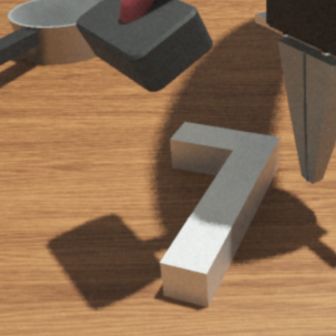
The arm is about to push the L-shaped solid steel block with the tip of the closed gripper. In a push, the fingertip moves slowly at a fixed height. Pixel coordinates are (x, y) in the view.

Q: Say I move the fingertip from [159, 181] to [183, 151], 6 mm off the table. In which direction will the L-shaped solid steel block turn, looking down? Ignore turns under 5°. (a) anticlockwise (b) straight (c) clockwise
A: c
